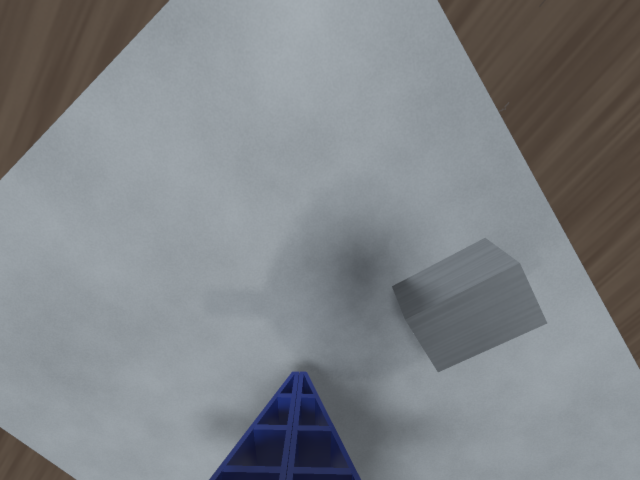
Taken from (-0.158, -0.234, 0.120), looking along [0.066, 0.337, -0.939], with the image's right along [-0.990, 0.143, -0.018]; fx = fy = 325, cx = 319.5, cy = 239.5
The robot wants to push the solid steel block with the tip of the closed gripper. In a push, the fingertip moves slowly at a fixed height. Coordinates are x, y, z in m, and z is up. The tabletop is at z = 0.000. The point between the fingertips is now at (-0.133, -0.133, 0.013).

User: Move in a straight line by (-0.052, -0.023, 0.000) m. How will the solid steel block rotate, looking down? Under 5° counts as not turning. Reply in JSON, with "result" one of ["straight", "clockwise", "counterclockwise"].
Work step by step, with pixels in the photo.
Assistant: The push goes from (299, 382) to (424, 322).
In the photo, it goes mostly right.
The center of mass is at (462, 303).
The push's line passes through the center of mass.
Pushing right, through the center of mass, slides it with almost no turn.
Answer: {"result": "straight"}
